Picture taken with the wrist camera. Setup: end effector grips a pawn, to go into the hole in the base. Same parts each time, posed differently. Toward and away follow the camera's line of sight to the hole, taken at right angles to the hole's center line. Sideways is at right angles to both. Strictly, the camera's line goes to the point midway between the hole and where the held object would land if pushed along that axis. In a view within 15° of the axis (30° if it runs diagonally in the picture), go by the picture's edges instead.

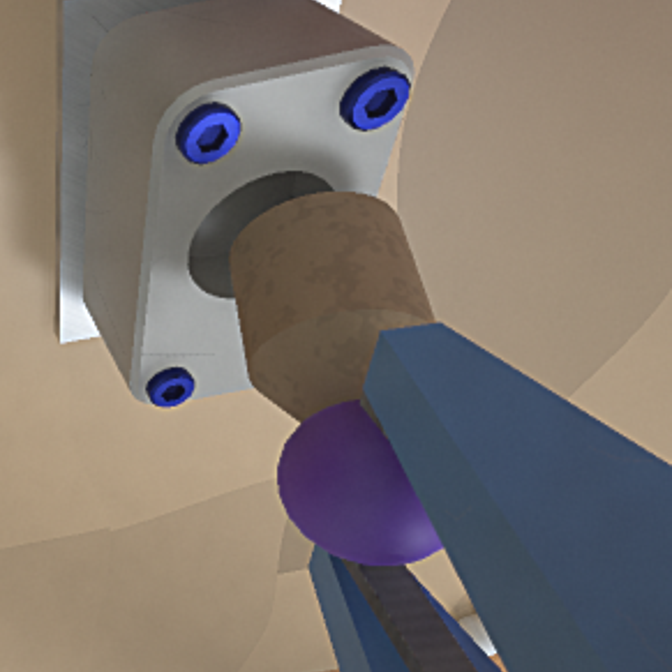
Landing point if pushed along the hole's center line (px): (297, 232)

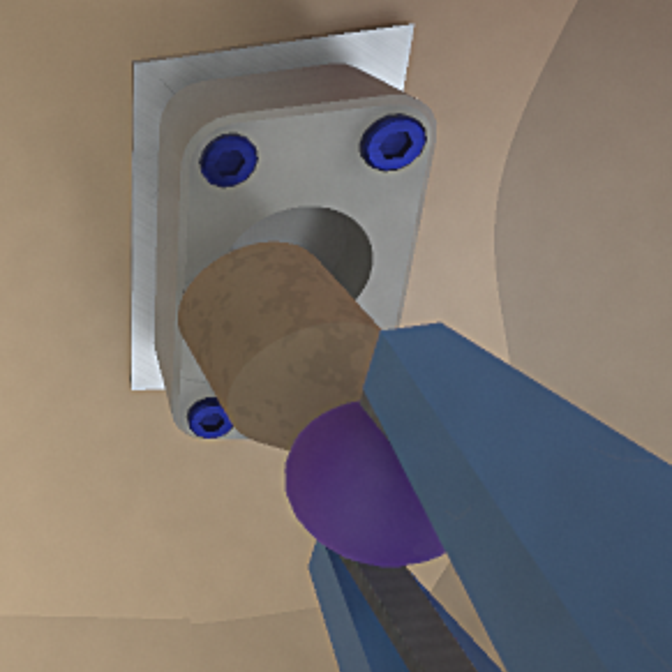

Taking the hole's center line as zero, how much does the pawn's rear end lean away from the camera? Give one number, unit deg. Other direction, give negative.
13.7
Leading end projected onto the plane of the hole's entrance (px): (237, 281)

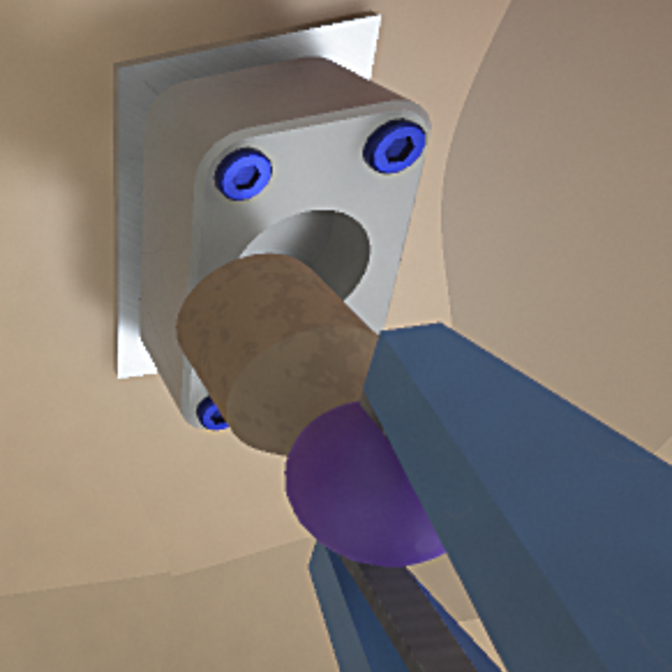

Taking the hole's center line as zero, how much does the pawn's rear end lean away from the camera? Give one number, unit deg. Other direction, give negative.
0.0
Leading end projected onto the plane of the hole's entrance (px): (221, 283)

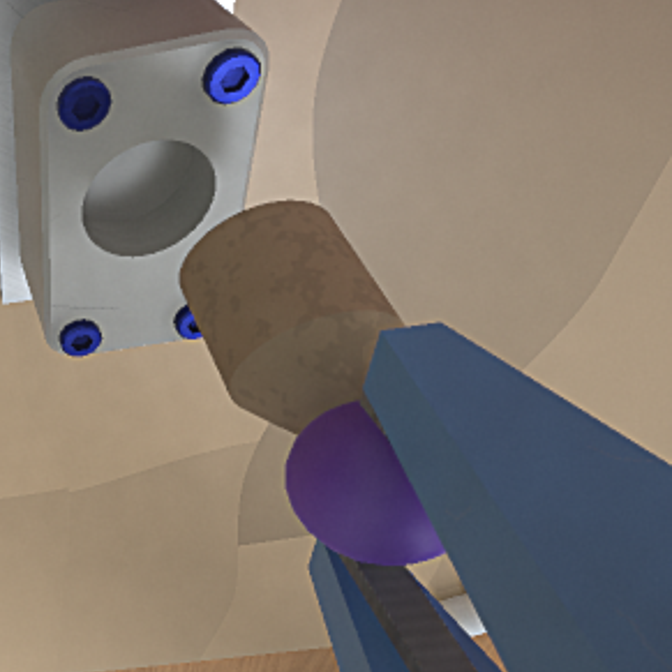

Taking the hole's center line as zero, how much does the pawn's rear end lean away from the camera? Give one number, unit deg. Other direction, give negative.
9.6
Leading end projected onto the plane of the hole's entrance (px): (205, 190)

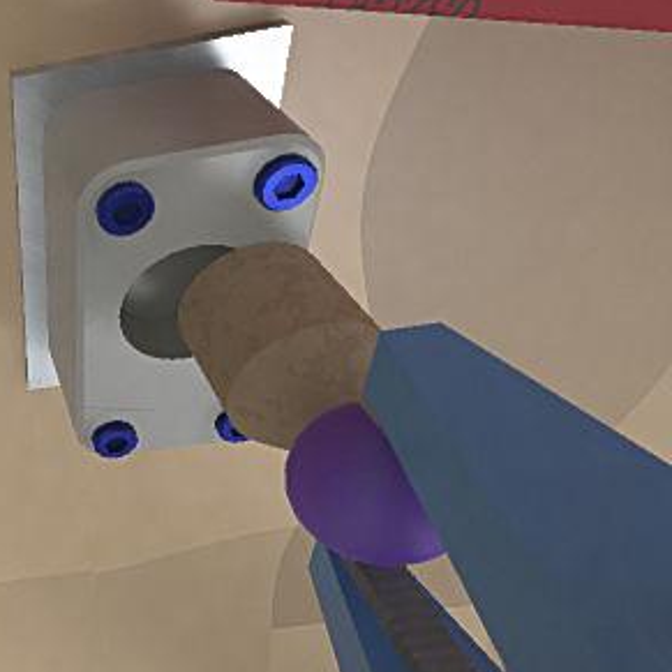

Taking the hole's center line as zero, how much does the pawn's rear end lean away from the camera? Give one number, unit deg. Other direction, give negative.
-0.7
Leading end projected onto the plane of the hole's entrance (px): (247, 299)

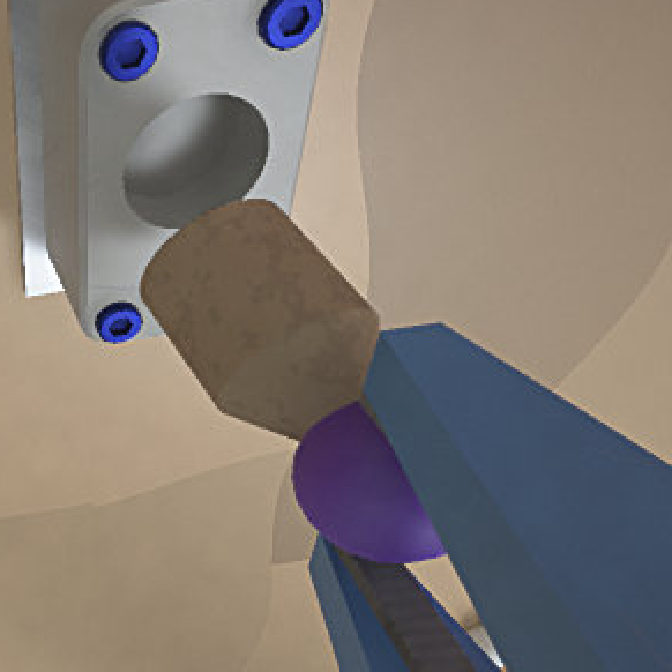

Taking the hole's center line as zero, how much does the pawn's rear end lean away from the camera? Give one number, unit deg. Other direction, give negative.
21.5

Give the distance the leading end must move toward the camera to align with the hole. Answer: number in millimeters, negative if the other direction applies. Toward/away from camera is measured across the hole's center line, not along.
3.3
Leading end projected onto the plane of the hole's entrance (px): (171, 208)

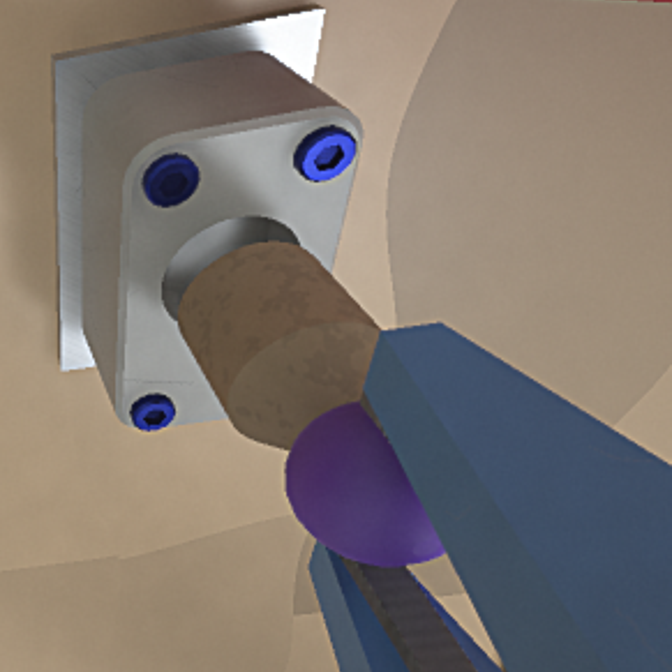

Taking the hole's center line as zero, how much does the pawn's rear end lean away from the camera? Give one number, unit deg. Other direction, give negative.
0.0

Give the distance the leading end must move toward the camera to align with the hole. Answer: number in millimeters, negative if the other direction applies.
0.0
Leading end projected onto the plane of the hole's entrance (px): (230, 276)

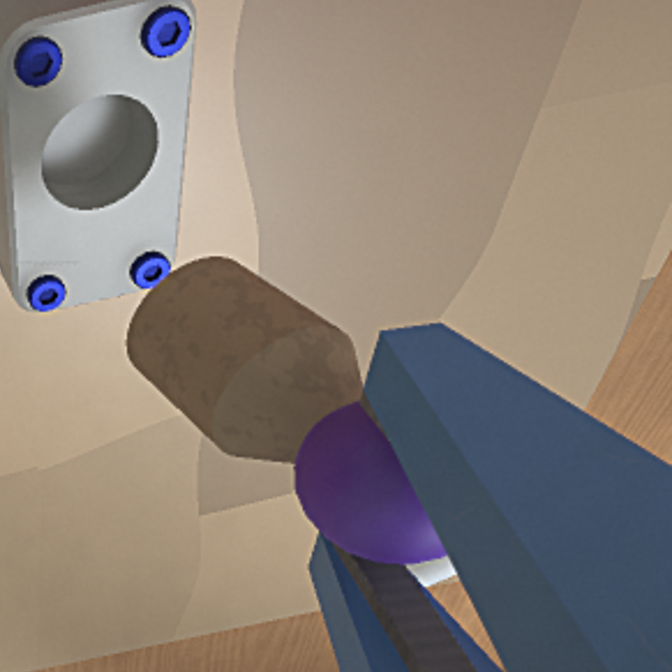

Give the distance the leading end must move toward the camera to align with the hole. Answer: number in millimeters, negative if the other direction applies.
8.7
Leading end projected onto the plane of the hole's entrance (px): (100, 213)
